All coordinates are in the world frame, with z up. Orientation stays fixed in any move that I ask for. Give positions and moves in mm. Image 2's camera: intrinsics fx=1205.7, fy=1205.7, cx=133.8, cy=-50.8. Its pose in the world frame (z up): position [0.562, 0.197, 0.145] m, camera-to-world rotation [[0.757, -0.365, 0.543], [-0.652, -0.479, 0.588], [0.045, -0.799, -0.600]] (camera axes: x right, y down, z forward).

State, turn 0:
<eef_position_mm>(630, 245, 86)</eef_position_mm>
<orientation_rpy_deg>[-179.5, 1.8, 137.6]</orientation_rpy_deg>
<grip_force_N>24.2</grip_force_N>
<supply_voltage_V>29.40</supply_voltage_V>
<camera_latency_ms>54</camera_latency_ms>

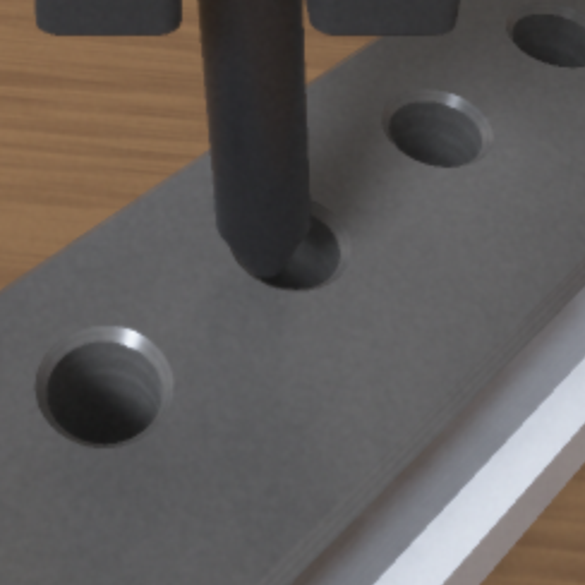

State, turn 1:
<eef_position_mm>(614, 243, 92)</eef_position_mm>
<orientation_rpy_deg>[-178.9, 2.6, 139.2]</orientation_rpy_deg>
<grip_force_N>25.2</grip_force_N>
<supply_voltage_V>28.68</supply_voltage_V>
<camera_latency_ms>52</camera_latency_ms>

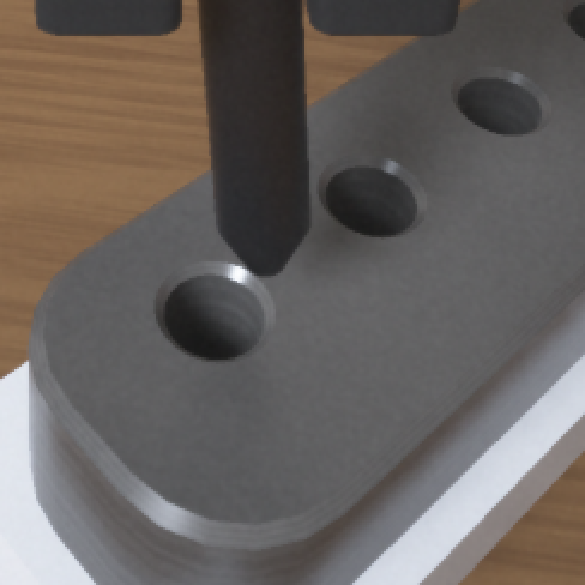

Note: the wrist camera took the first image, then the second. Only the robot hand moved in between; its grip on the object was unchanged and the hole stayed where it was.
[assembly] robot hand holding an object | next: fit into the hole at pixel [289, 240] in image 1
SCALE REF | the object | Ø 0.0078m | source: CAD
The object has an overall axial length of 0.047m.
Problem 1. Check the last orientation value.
[-178.9, 2.6, 139.2]

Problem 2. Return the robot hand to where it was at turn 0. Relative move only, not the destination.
(16, 2, -6)

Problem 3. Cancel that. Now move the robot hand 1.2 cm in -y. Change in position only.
(0, -12, 0)
